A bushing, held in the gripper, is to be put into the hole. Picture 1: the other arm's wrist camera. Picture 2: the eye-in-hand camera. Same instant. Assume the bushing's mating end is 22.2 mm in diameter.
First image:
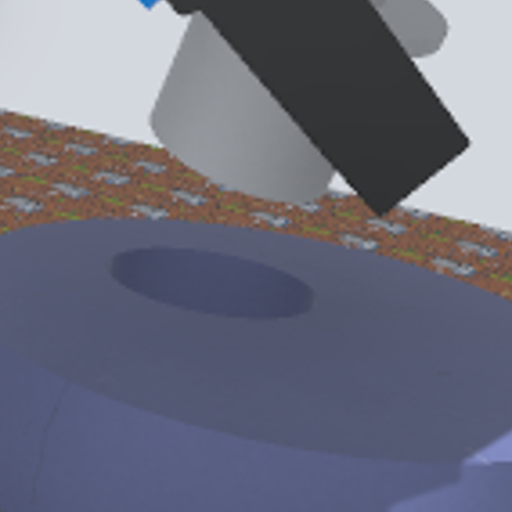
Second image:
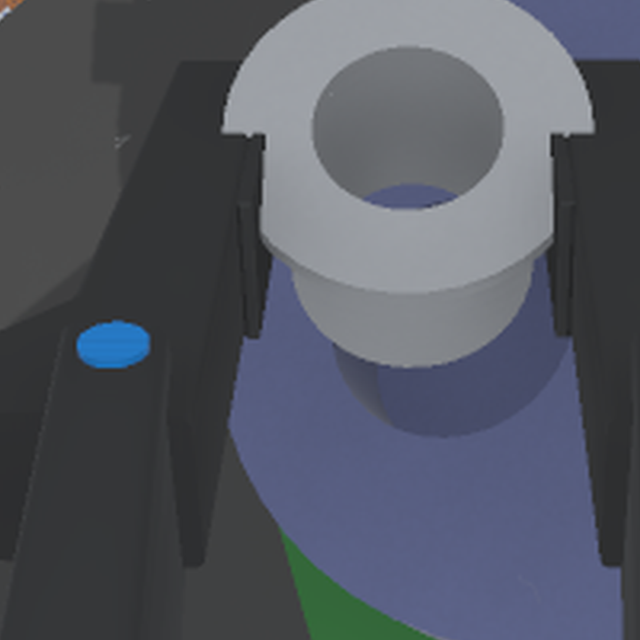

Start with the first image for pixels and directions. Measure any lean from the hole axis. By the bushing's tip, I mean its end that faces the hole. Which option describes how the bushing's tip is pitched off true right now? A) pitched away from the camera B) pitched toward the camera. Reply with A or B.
A
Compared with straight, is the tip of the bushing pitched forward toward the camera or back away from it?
The tip is pitched back away from the camera.
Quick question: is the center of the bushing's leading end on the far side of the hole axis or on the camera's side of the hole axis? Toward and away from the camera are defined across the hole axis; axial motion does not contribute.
Camera's side
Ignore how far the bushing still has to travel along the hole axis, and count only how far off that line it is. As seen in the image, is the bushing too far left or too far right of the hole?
Too far right
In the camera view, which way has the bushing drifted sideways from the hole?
To the right
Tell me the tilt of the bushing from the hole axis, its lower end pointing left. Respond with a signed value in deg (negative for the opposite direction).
+14
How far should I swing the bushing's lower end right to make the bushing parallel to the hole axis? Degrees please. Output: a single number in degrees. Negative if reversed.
+14
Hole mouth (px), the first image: (211, 280)
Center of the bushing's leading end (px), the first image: (238, 150)
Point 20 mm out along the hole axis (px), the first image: (237, 120)
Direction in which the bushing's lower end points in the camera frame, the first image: [-0.30, 0.85, 0.44]
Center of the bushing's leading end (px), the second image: (412, 257)
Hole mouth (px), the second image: (450, 315)
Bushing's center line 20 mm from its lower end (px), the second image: (408, 144)
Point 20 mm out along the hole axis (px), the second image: (387, 246)
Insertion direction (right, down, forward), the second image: [0.29, 0.48, 0.83]
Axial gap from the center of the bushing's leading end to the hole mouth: 17 mm
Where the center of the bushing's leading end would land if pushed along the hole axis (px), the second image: (463, 314)
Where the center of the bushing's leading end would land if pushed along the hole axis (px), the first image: (216, 284)
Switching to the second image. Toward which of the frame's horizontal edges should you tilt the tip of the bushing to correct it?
Toward the top edge
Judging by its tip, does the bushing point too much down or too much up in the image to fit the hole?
down
